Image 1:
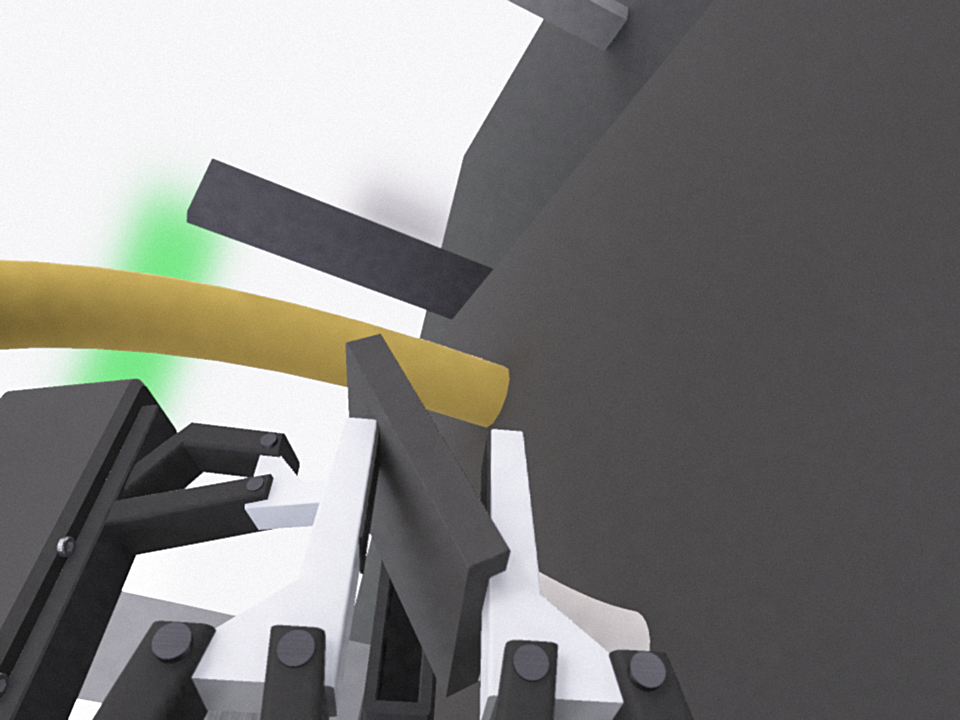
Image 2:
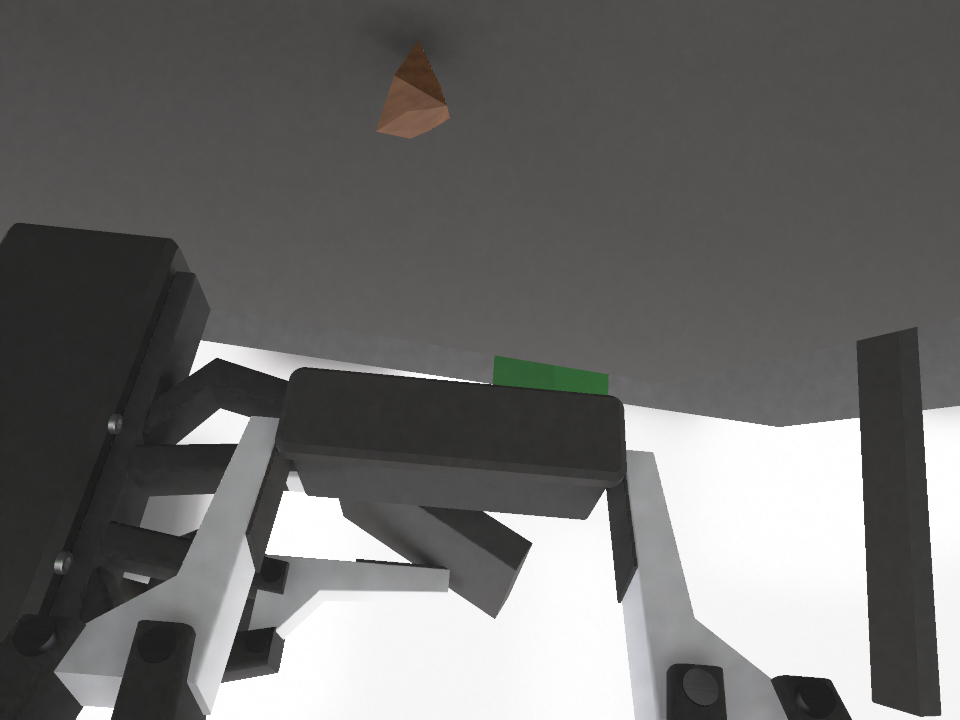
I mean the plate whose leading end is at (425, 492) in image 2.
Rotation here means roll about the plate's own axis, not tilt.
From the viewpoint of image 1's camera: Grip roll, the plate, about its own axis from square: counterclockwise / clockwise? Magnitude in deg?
29 degrees counterclockwise
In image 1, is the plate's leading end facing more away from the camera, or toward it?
Away
